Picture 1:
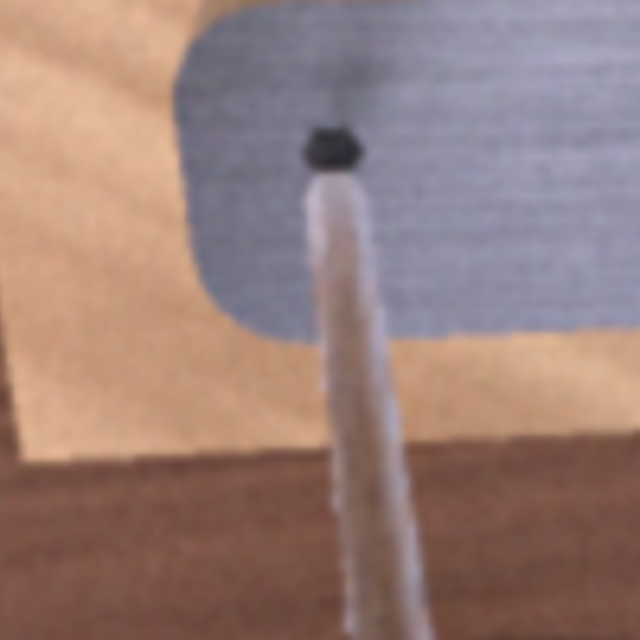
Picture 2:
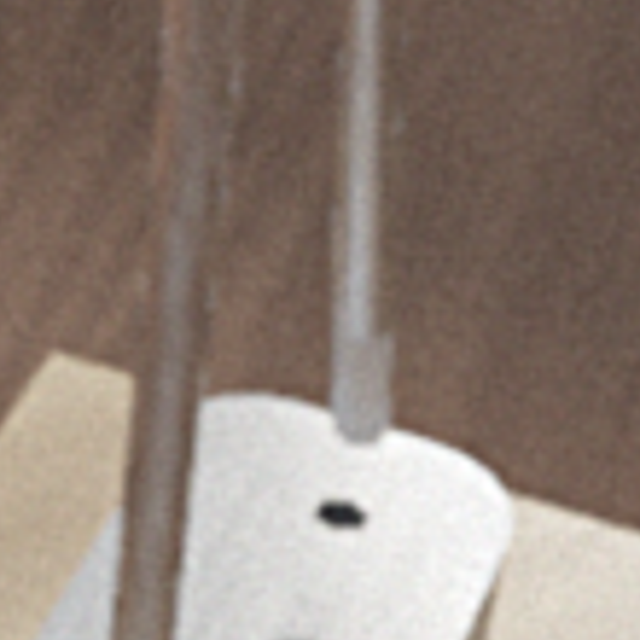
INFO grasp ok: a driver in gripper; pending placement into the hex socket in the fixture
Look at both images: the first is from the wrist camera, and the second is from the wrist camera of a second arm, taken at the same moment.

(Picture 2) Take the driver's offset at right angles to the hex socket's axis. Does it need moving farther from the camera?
Yes.
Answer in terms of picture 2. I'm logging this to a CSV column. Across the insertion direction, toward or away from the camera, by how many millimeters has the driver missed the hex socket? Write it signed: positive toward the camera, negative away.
0.8
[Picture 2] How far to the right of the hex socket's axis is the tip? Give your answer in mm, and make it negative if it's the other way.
0.4
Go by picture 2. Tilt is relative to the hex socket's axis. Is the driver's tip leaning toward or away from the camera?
It's leaning away from the camera.
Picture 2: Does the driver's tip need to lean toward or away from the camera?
It needs to lean toward the camera.
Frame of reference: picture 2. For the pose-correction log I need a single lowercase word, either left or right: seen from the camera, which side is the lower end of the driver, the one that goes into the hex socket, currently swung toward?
right
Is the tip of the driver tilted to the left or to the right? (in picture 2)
The tip is tilted to the right.
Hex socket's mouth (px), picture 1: [333, 153]
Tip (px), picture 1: [334, 195]
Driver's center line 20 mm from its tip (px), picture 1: [356, 365]
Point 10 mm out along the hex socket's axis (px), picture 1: [321, 220]
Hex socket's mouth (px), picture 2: [341, 515]
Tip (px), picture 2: [360, 433]
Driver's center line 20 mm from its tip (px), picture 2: [366, 199]
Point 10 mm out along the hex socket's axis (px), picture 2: [358, 397]
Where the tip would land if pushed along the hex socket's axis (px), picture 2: [347, 524]
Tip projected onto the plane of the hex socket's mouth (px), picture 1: [343, 143]
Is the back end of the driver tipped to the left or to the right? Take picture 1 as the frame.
right
